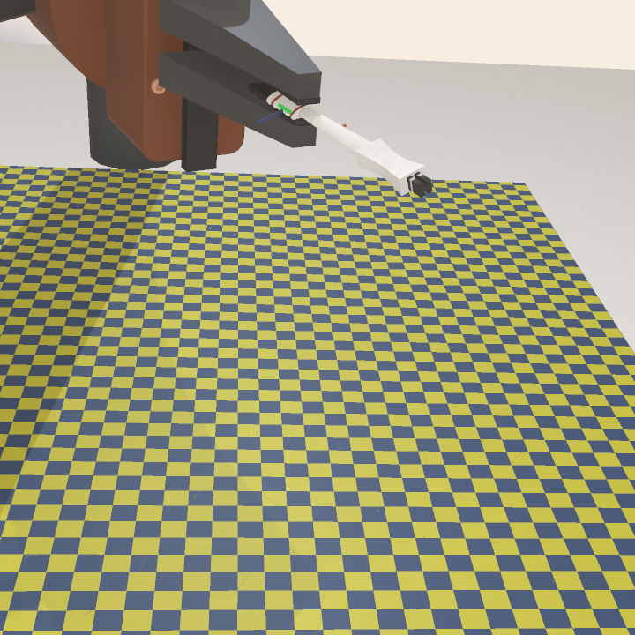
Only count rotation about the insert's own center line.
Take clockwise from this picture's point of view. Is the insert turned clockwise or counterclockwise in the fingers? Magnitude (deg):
18° counterclockwise

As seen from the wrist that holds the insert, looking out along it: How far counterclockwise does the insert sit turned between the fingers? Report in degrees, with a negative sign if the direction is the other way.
-18

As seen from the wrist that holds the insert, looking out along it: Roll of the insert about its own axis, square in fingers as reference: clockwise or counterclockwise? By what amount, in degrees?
18° clockwise

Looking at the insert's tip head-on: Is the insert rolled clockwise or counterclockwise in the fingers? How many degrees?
18° counterclockwise
